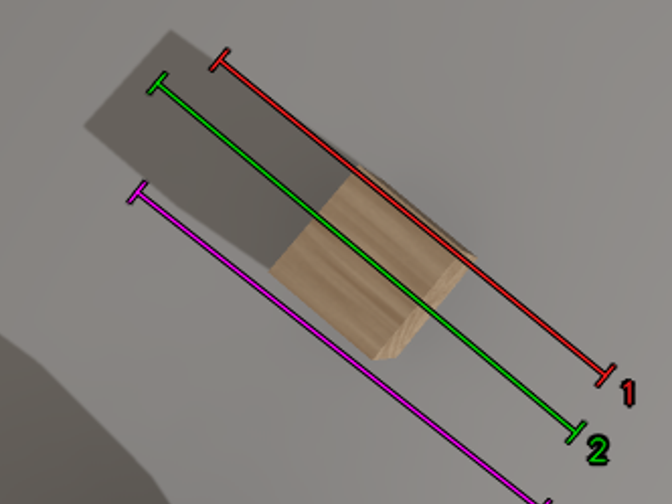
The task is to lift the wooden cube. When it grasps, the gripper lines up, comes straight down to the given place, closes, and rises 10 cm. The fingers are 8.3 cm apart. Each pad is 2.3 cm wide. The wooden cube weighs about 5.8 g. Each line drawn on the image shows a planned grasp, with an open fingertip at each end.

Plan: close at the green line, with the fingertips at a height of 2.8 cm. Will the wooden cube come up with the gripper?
No.
